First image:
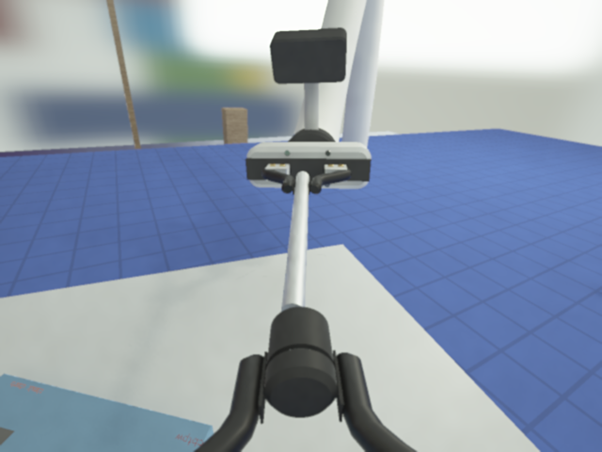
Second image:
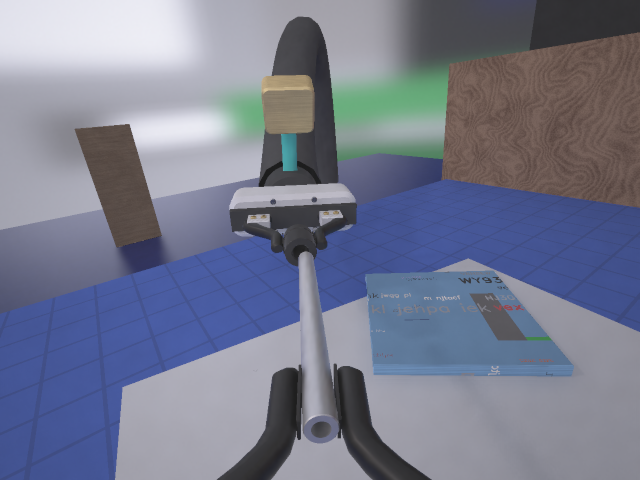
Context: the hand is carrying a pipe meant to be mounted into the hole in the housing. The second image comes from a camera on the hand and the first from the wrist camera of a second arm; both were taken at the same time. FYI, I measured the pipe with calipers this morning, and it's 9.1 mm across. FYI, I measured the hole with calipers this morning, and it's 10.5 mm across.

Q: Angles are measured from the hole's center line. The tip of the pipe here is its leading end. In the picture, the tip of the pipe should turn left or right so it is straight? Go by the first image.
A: right

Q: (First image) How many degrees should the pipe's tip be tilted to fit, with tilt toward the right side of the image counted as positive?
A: 3°

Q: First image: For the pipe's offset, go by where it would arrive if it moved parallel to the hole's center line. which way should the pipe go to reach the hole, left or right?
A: right

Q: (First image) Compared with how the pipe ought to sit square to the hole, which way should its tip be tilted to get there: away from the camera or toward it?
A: Toward it
